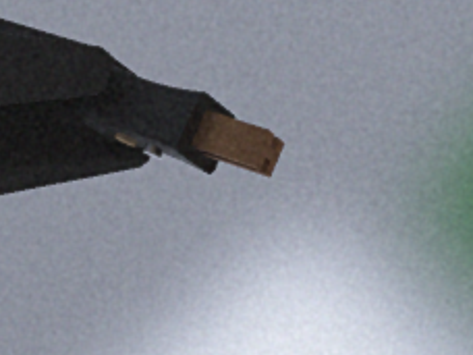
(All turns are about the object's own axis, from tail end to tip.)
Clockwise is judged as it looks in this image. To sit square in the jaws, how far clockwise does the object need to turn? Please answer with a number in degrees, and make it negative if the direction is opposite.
15
